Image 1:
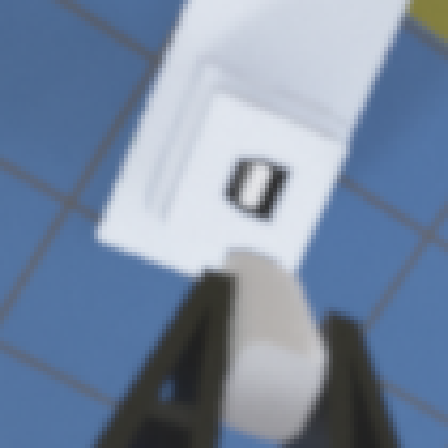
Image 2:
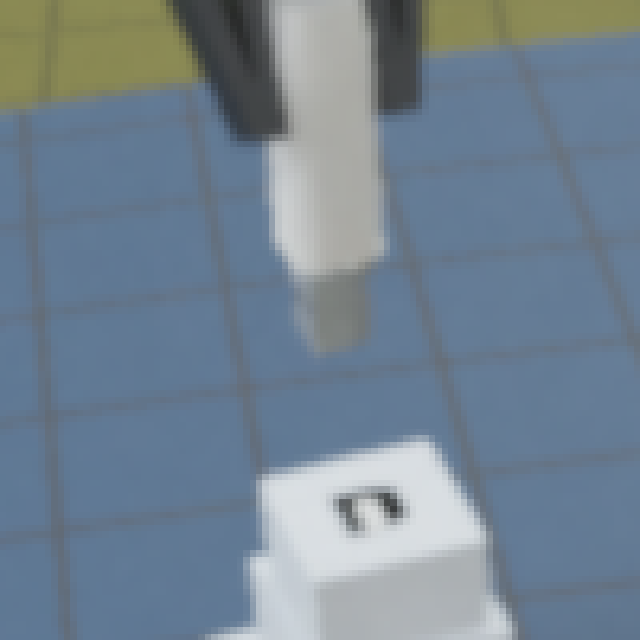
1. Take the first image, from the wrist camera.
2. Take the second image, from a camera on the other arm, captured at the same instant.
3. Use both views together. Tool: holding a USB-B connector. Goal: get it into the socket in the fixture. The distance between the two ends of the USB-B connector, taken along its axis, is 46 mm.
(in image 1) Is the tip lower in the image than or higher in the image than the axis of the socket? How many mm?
lower, 8.3 mm
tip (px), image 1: x=244, y=275
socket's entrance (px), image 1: x=255, y=186
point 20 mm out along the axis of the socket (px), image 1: x=268, y=216
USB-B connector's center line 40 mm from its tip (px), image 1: x=265, y=373
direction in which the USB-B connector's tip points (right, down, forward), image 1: [-0.18, -0.32, 0.93]
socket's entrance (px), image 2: x=371, y=509
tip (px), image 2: x=335, y=334
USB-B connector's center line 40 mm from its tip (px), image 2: x=315, y=33
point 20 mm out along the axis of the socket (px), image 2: x=359, y=371
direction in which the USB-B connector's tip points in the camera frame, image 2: [0.06, 0.69, 0.72]
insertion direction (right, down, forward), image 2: [0.08, 0.69, 0.72]
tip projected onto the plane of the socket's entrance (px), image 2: x=347, y=469
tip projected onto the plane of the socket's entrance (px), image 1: x=234, y=239
